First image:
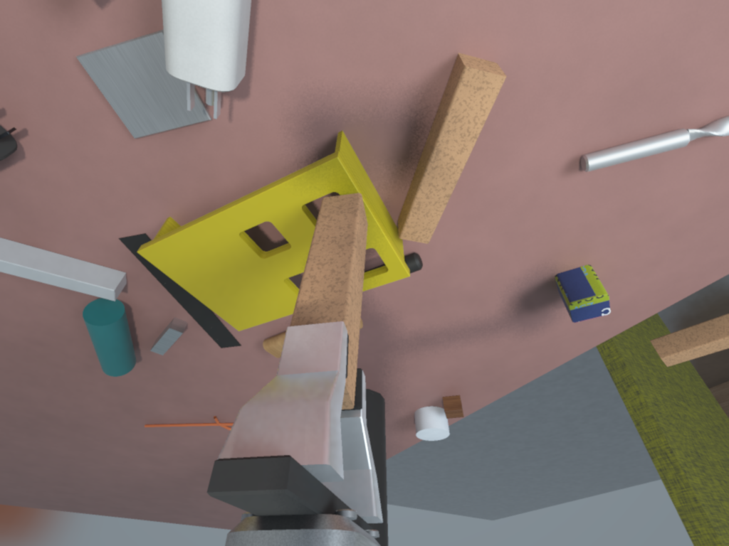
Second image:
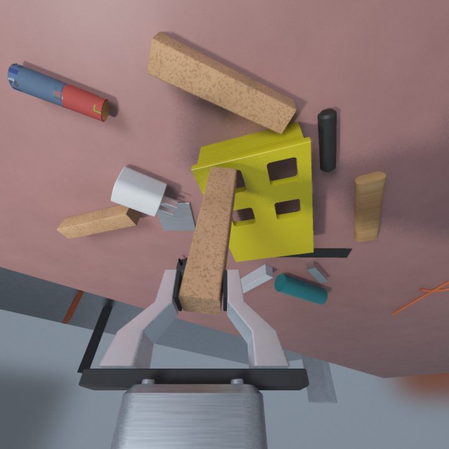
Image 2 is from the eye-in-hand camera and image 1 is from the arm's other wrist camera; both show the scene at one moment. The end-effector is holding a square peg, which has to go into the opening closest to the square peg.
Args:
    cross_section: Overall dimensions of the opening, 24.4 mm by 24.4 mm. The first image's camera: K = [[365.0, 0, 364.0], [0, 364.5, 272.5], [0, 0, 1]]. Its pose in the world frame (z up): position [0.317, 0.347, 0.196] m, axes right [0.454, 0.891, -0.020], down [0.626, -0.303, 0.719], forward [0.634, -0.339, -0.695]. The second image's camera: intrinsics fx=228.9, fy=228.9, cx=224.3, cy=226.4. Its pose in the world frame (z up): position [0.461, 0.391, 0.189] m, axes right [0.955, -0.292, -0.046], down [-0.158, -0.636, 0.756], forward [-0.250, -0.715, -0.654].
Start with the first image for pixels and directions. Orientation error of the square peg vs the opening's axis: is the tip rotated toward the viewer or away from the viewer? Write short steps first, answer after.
Tip at (345,212)
50 mm back along its center line: (335,274)
If it were straight, that would be at (339,279)
The difference has a component of 4.4 px toward the viewer
At about 1.53 px/mm, that's 4.4 / 1.53 = 2.9 mm
Its tail end leans asin(2.9 / 50) = 3° that way, so its tip points away from the viewer
Answer: Away
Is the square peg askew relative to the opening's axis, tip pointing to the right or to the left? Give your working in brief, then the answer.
Tip at (345,212)
50 mm back along its center line: (335,274)
If it were straight, that would be at (339,279)
The difference has a component of 4.3 px to the left
At about 2.24 px/mm, that's 4.3 / 2.24 = 1.9 mm
Its tail end leans asin(1.9 / 50) = 2° that way, so its tip points to the right
Answer: Right
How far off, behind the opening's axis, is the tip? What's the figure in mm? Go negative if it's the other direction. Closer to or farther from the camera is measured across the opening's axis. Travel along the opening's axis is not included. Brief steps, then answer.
The first image: tip at (345,212), opening at (329,214)
The second image: tip at (223,178), opening at (230,183)
Let g be the gap along the axis, d the offset away from the first image's camera, and s the offset to the right in the first image
s ≈ 9.0 mm
In the first image it looks -2.5 mm out along the axis: 0.61 g + 0.79 d - 0.03 s = -2.5
In the second image it looks -6.0 mm across the axis (right is positive): 0.95 d + 0.3 s = -6.0
Solving: g = 8.2 mm, d = -9.2 mm
Answer: -9.2
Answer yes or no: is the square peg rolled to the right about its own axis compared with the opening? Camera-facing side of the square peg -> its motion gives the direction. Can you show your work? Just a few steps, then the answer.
Across its tip, its midline runs from (326,214) to (364,210)
Matched to the opening, that would run from (328,219) to (363,205)
So it's rolled about 17° to the right
Answer: Yes
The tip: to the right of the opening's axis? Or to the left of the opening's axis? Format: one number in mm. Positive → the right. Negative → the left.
+9.0
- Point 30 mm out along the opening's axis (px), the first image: (324,249)
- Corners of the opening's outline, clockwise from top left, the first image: (299,206), (336,190), (357,222), (322,236)
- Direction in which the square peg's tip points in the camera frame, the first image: [0.05, -0.67, 0.74]
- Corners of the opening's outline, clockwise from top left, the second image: (213,175), (240,169), (247,190), (221,196)
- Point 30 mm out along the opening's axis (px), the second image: (229,206)
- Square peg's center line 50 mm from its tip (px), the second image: (215,223)
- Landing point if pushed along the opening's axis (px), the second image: (224,172)
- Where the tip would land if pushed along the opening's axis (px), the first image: (346,203)
